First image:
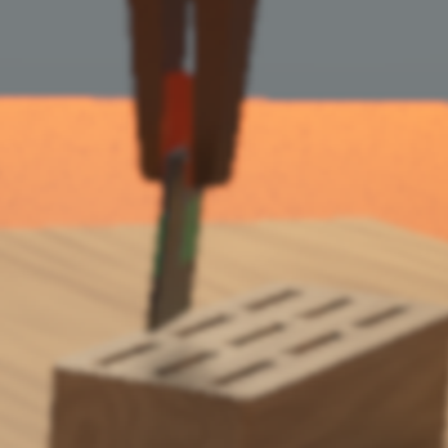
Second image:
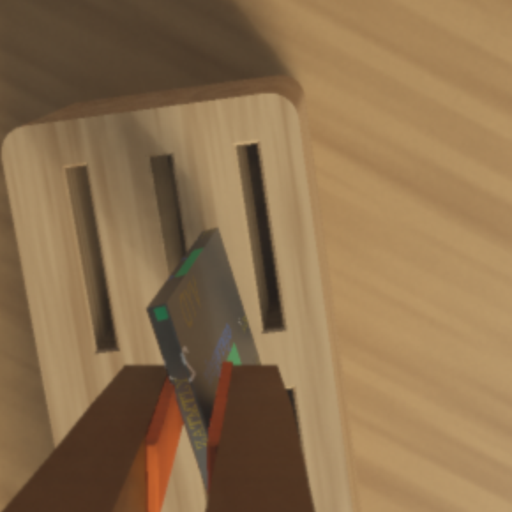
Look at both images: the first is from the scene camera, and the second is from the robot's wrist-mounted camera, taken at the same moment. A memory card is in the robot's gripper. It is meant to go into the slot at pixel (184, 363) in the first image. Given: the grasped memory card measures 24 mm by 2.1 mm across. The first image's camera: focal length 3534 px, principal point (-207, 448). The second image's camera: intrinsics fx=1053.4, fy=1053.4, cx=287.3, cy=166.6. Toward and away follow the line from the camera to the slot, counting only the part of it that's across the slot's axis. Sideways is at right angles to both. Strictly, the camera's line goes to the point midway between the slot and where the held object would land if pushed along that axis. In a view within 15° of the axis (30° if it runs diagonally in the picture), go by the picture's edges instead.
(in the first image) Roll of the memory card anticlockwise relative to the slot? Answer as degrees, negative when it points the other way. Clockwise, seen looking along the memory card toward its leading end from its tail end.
9
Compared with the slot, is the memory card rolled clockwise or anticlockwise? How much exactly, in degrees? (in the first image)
9° anticlockwise
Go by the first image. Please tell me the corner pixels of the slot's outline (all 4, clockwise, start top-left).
(148, 373), (205, 350), (220, 353), (162, 375)
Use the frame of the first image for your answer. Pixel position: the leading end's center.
(168, 322)
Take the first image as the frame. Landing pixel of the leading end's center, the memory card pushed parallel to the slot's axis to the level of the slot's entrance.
(166, 349)
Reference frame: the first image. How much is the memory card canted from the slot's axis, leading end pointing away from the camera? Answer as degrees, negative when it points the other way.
1
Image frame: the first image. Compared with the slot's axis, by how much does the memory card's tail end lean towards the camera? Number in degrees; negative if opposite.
1
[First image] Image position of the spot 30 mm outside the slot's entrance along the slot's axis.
(197, 195)
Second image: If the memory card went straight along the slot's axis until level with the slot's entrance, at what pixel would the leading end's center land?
(242, 306)
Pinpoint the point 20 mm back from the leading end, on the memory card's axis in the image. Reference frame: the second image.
(213, 376)
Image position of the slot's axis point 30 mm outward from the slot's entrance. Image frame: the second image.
(130, 320)
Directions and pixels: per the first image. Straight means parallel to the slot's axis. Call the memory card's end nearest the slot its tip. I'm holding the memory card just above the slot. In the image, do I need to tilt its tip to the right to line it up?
Yes
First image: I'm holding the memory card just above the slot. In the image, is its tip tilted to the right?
No
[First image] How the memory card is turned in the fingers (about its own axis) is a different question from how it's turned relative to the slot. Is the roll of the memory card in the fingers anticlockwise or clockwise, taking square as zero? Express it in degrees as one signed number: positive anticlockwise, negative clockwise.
17
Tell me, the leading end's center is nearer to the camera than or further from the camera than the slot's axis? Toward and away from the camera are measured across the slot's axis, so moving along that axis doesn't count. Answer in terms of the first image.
Further
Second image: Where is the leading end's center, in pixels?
(238, 318)
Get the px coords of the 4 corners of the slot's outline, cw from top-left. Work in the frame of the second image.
(149, 157), (170, 154), (199, 338), (178, 341)
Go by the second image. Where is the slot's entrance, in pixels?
(174, 249)
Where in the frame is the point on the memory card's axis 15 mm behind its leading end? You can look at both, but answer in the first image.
(177, 240)
